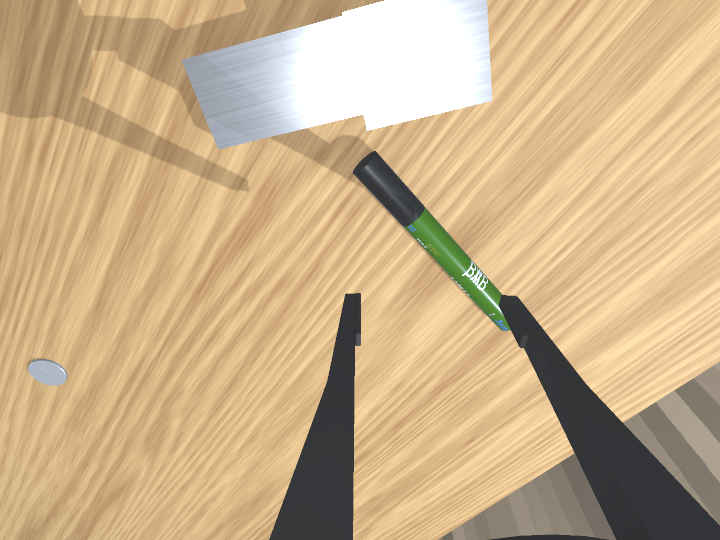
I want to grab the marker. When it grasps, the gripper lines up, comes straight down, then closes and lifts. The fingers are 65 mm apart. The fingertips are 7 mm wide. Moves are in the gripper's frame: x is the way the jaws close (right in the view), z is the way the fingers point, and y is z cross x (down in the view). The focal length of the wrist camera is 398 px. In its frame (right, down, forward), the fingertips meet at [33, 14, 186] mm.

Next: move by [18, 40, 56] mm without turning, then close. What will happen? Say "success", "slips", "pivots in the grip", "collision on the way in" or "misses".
collision on the way in

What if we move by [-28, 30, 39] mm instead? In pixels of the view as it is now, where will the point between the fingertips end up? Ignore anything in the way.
[367, 300]

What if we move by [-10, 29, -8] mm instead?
[406, 356]

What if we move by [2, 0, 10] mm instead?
[430, 287]

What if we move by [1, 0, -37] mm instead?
[446, 355]
